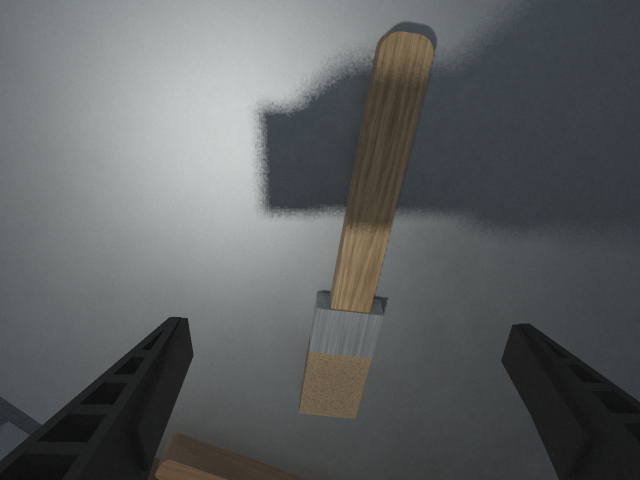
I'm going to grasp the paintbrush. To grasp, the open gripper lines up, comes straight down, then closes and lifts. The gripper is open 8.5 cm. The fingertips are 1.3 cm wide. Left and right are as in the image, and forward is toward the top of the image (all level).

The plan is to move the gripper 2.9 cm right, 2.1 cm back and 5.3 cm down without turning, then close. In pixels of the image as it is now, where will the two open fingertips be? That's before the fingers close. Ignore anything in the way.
[305, 287] and [512, 291]

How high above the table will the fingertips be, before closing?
2.3 cm

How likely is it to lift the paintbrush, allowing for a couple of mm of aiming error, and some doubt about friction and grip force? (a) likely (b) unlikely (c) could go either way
b
